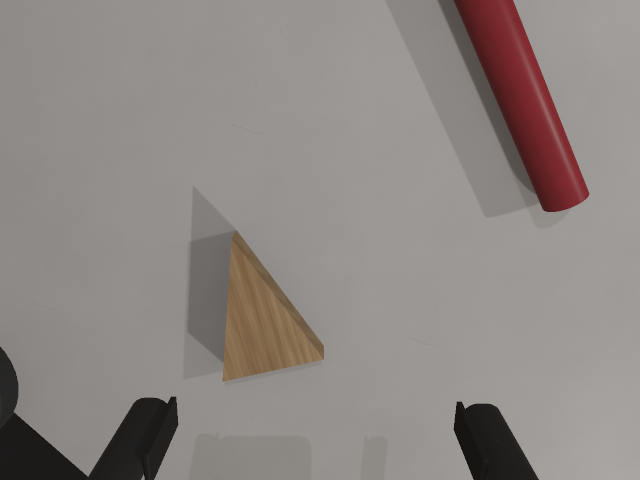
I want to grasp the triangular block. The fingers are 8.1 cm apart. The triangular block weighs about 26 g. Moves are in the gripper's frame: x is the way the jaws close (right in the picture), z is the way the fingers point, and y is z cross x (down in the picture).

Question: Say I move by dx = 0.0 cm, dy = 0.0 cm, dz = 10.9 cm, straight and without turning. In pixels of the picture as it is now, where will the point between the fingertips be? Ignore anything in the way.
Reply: (318, 279)

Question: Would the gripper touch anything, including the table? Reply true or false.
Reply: false
